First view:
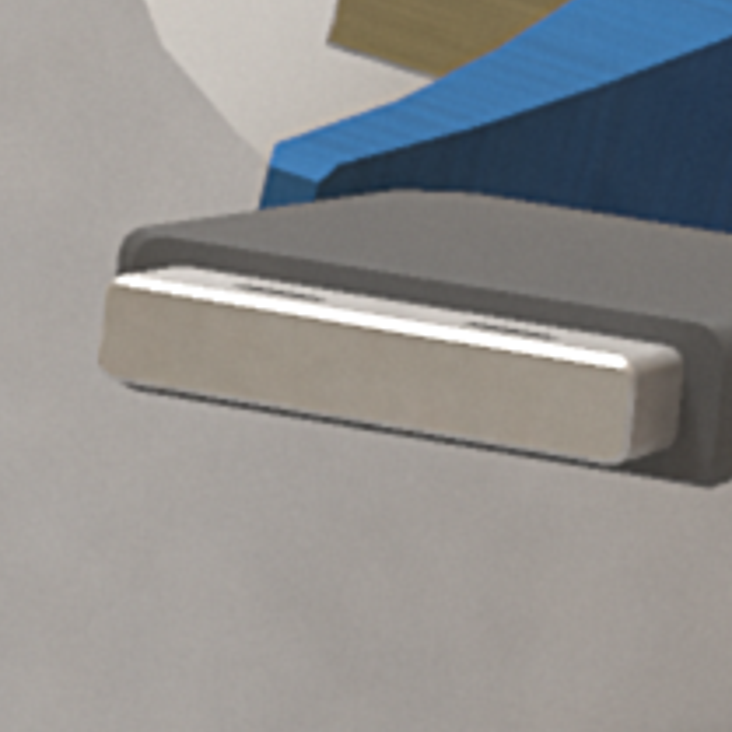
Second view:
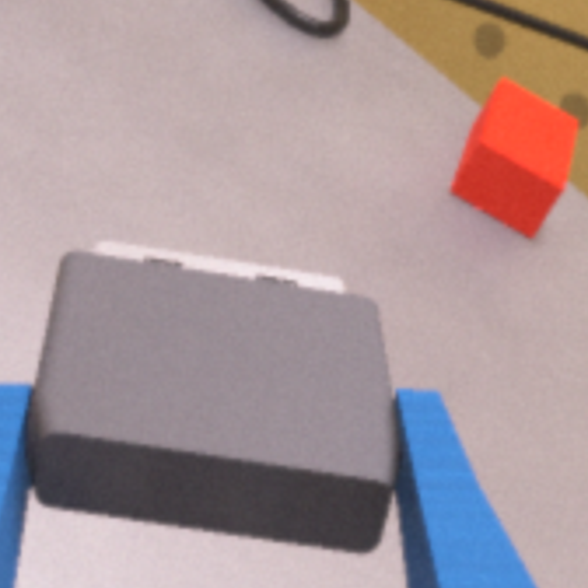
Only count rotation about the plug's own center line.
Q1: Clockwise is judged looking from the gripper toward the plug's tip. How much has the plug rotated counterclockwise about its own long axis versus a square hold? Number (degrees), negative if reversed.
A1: -9
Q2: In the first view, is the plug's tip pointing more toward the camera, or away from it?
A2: Toward
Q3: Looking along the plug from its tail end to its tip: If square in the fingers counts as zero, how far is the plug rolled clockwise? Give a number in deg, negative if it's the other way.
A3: 9
